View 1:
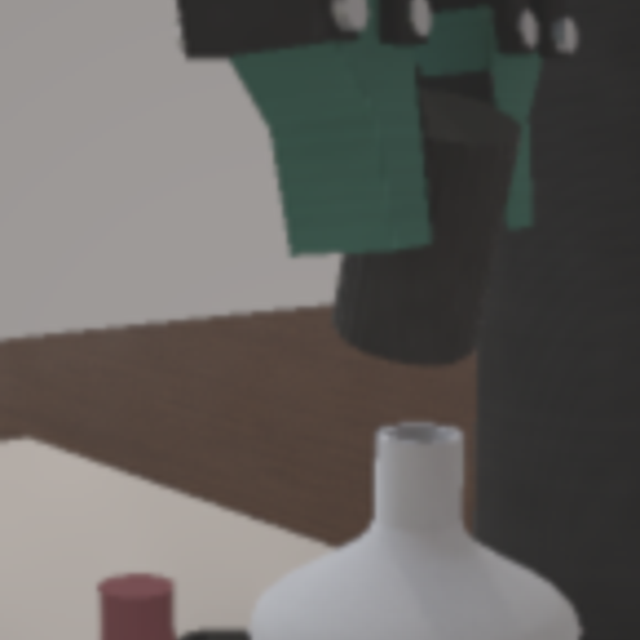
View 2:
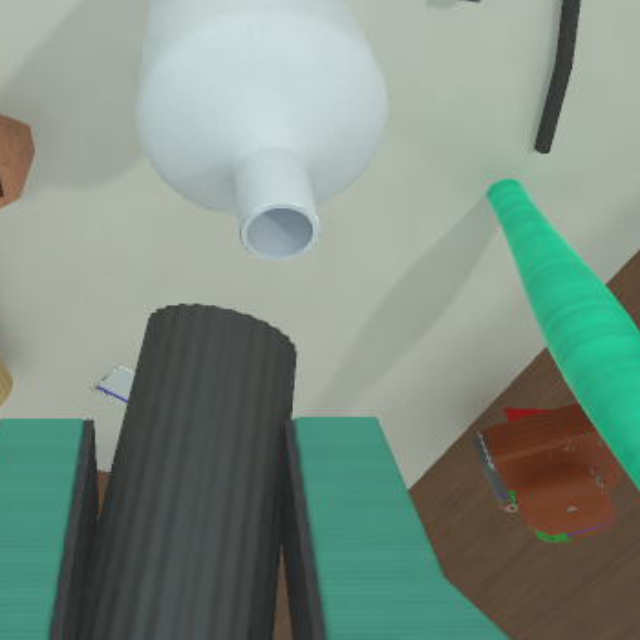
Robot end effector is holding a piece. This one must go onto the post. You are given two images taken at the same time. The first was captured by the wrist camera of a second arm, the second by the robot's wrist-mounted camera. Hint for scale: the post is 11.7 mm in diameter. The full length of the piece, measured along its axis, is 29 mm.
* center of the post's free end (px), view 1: (420, 433)
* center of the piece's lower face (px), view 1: (404, 330)
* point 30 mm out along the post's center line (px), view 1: (424, 206)
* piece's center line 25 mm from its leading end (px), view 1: (439, 144)
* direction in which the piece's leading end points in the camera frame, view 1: [-0.14, 0.84, 0.53]
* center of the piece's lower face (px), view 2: (221, 338)
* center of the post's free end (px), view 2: (279, 233)
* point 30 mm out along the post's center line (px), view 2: (315, 462)
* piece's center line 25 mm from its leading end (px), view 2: (175, 613)
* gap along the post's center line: 15 mm
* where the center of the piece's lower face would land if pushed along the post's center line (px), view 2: (216, 242)
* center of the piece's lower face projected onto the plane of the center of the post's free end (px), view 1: (402, 447)

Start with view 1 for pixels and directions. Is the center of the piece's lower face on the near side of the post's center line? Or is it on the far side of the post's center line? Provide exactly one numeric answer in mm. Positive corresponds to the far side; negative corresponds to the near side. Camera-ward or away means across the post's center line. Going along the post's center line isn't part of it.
-9

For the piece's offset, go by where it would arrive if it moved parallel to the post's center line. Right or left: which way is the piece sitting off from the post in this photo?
left

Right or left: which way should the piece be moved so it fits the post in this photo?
right

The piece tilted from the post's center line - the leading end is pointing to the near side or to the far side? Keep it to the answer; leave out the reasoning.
far side

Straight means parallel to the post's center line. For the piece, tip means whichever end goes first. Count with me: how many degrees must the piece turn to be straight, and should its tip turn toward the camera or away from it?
18 degrees, toward the camera.

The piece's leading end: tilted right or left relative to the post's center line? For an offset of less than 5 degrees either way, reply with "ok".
left

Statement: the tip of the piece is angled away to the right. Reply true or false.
false

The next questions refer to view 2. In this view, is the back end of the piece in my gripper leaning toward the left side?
Yes

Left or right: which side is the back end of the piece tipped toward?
Left
